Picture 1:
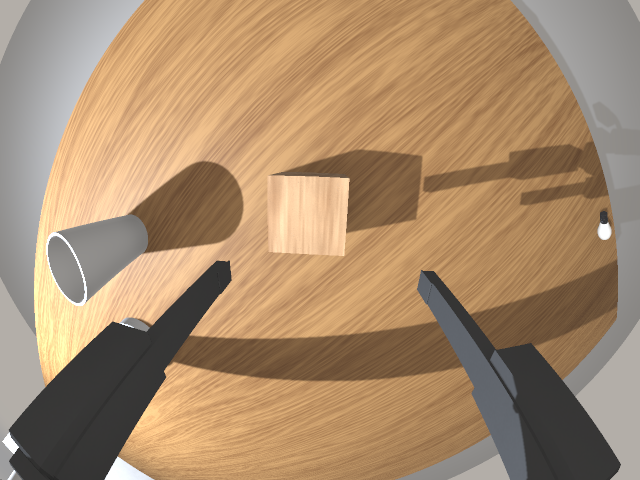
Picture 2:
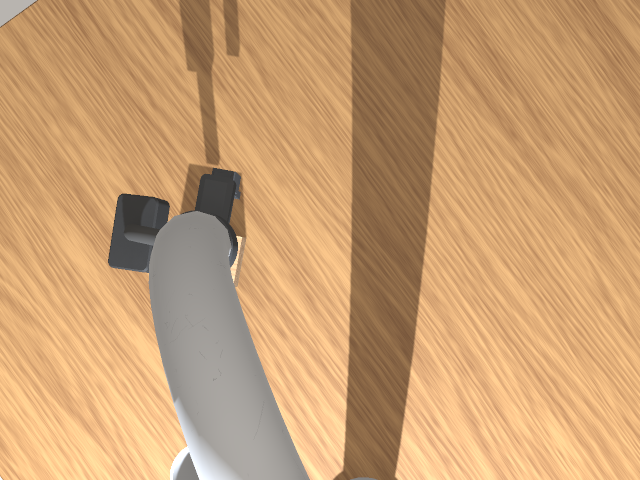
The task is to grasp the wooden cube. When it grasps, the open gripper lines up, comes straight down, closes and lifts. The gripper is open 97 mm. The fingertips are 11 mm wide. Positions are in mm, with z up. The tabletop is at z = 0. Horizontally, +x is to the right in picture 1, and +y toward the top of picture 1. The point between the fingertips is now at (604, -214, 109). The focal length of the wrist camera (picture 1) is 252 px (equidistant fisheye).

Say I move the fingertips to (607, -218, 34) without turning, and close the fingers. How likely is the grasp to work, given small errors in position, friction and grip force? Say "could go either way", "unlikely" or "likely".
likely

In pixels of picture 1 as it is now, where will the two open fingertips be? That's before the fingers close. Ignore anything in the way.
(269, 235) and (391, 241)
